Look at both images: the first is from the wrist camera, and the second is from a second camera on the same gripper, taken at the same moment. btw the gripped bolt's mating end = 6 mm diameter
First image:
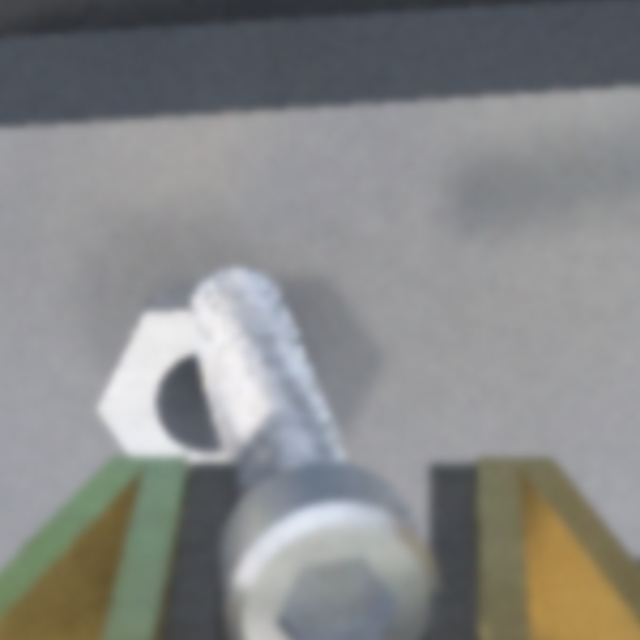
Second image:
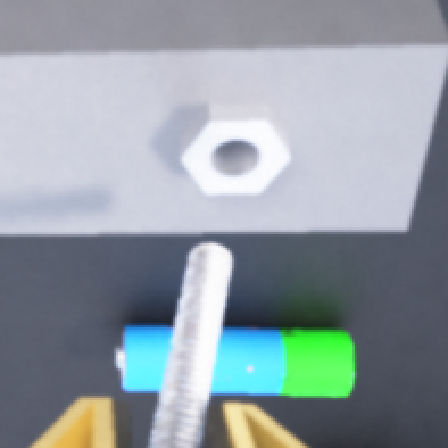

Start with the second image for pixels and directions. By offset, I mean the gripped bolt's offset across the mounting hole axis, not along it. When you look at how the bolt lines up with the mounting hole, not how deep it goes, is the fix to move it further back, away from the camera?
No

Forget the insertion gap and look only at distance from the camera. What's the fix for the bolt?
Move it toward the camera.

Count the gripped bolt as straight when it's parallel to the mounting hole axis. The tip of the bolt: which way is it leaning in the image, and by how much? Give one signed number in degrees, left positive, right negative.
-11°

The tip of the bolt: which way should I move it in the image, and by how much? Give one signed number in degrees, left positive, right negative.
11°

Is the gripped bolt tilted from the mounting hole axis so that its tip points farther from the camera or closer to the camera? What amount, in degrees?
2 degrees farther

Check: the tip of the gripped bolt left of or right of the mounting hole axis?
Left

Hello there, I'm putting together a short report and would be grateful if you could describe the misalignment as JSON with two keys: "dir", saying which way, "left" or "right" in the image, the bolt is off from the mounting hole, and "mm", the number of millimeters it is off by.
{"dir": "left", "mm": 4.8}
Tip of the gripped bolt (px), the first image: (235,310)
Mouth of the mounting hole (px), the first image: (208,402)
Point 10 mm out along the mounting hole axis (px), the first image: (191,457)
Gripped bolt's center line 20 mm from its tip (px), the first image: (273,423)
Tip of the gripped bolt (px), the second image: (210,257)
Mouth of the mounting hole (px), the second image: (235,158)
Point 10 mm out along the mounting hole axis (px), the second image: (241,207)
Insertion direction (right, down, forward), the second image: [0.05, -0.72, 0.69]
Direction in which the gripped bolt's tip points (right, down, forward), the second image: [0.24, -0.70, 0.68]
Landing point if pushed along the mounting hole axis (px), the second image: (206,207)
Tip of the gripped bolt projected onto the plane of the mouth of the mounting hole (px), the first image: (249,265)
